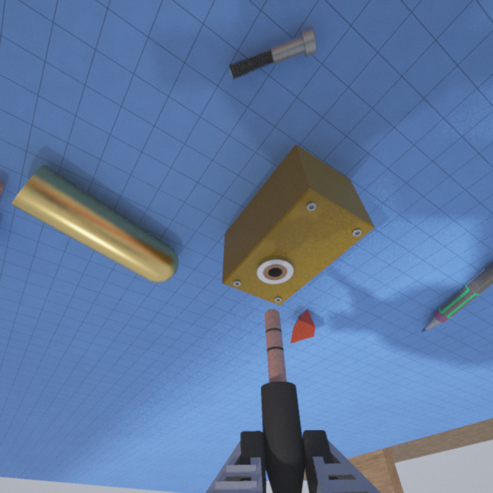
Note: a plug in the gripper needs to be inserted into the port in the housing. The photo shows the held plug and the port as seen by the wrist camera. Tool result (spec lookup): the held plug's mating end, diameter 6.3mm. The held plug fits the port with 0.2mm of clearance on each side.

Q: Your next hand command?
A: Swing the plug's back end 3.0 deg toward the camera, pivoting on its tip. Move the plug 3.2 mm right. Then guide it straight in.
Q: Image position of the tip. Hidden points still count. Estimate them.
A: x=271, y=311
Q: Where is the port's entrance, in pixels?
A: x=275, y=272
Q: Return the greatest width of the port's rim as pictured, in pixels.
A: 14 px
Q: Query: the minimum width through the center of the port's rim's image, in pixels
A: 9 px
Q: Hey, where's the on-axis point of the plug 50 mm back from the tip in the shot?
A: x=284, y=457
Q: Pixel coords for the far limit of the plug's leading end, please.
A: x=272, y=314
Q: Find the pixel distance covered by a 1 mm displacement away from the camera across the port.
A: 1.4
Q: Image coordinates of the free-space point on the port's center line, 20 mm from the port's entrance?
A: x=279, y=308
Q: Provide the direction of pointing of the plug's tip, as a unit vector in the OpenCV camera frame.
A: [-0.01, -0.72, 0.70]
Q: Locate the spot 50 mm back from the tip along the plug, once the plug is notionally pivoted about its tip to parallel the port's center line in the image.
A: x=285, y=455
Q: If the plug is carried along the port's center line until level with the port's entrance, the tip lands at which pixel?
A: x=268, y=273
